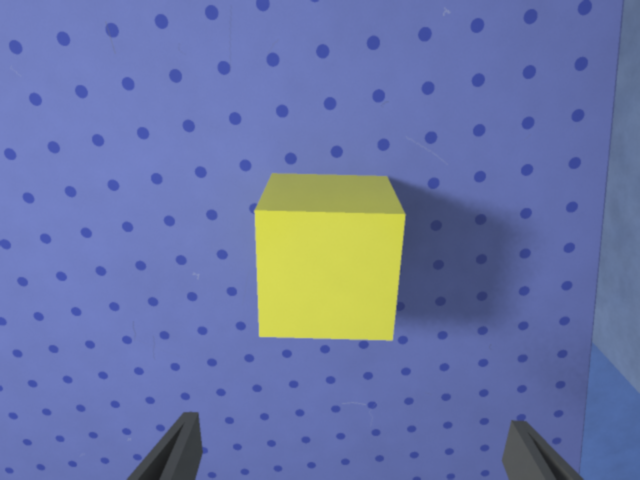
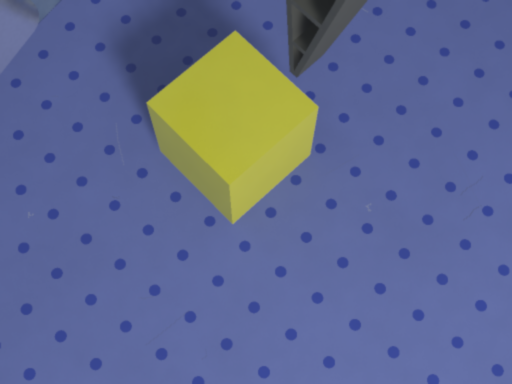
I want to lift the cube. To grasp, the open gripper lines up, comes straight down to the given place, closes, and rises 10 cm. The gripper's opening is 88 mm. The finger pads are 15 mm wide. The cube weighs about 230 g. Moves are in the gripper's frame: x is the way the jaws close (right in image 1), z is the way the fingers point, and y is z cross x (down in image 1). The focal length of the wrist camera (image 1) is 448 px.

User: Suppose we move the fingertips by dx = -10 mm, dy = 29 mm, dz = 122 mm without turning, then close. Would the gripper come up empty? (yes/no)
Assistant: no

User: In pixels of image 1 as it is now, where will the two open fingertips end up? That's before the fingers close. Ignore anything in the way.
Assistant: [243, 302] and [398, 306]
